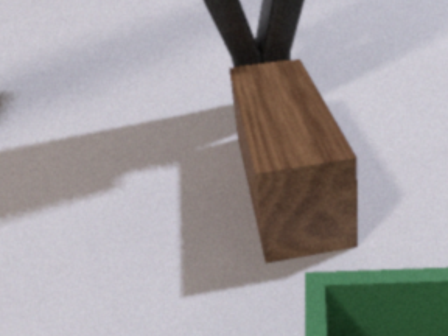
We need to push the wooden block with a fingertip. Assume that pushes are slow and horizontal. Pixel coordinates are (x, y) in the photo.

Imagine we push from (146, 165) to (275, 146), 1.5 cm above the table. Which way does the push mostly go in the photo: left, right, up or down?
right

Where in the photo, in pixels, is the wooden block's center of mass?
(285, 146)

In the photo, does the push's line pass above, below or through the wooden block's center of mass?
Through it

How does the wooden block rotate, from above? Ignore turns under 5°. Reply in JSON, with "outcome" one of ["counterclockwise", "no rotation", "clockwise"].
{"outcome": "no rotation"}
